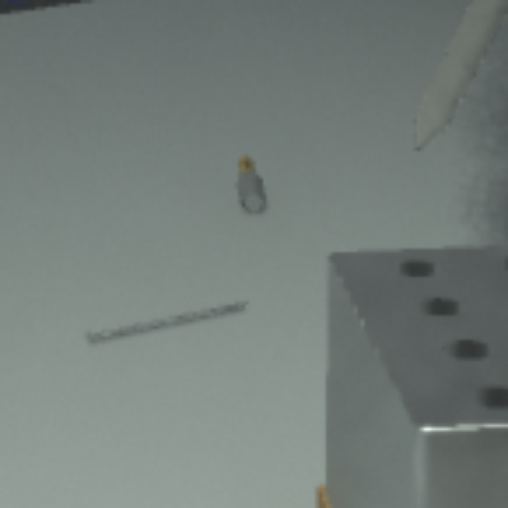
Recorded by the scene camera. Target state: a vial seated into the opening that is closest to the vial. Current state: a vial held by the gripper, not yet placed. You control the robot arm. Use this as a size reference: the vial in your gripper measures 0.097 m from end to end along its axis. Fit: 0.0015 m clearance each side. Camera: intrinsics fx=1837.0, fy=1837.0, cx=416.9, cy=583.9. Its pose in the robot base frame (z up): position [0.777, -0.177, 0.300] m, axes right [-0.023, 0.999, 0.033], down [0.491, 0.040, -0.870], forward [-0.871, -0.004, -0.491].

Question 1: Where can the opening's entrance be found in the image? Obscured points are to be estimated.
(416, 268)
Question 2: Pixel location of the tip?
(417, 148)
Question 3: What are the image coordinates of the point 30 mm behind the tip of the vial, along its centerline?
(476, 34)
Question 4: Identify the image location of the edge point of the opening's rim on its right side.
(439, 269)
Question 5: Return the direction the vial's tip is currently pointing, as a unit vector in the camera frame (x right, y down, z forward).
[-0.46, 0.78, 0.42]
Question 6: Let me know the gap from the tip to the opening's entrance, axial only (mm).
28.7 mm
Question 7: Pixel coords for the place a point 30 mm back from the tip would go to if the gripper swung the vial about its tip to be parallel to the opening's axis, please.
(421, 20)
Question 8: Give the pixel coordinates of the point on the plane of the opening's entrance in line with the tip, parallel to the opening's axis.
(413, 263)
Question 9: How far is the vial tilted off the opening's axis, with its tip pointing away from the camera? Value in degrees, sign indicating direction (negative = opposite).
-1
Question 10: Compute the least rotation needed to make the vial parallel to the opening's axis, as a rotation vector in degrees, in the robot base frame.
[25, 2, 0]
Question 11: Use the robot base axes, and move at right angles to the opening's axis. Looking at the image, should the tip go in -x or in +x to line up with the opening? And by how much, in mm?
Can't tell exactly from this view: somewhere between 2.0 mm +x and 13.0 mm +x. I'd look again from closer, or from another side.
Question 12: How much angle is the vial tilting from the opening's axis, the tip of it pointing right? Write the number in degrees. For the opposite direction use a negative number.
-25
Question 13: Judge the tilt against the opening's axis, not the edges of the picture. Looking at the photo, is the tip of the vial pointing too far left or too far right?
It's pointing too far left.
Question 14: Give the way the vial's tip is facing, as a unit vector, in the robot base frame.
[0.03, -0.43, -0.90]
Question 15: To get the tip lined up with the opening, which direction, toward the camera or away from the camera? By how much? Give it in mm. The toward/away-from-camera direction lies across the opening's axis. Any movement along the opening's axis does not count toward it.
Hard to tell from this view: somewhere between 9.0 mm toward and 2.0 mm away. A closer look or another angle would help.
